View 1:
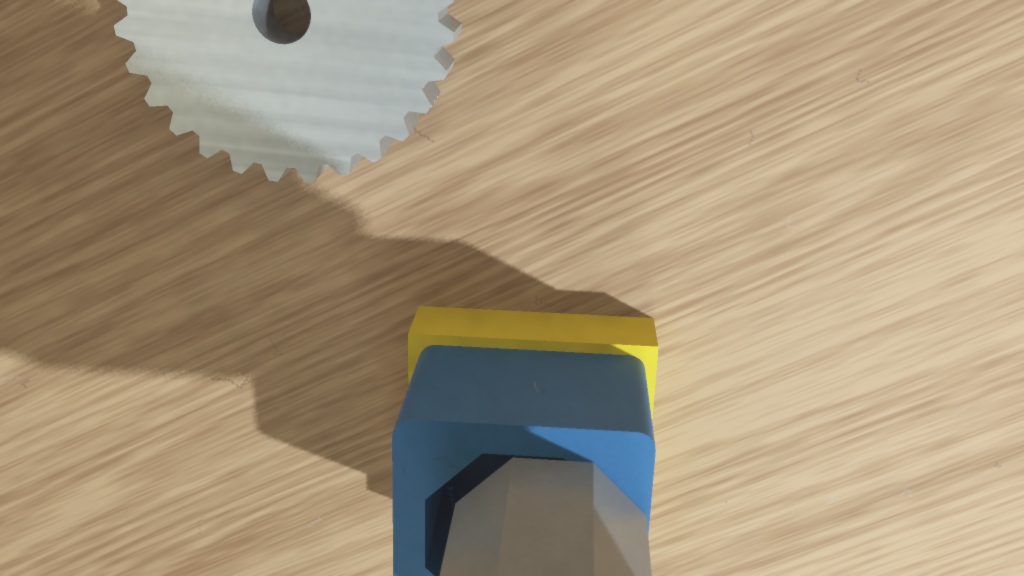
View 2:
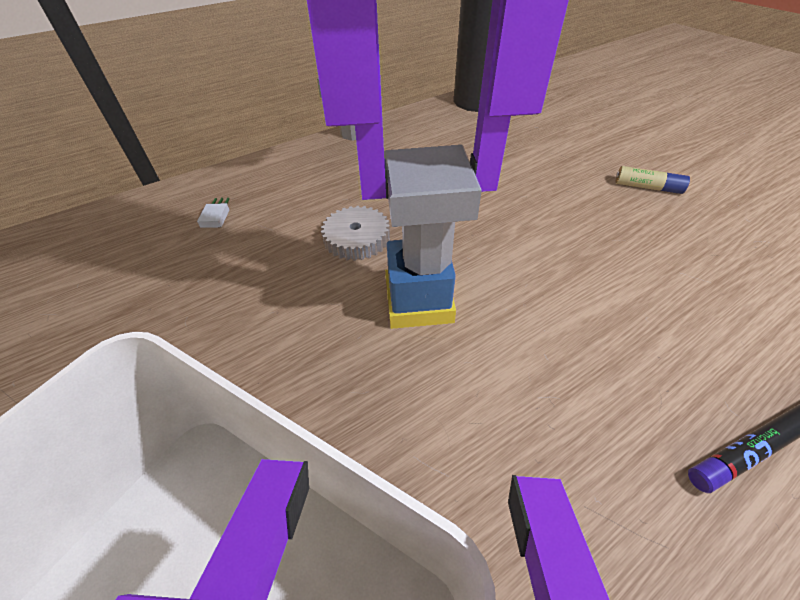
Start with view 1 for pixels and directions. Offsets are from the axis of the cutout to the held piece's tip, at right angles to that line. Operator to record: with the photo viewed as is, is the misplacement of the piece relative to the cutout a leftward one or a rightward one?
Rightward
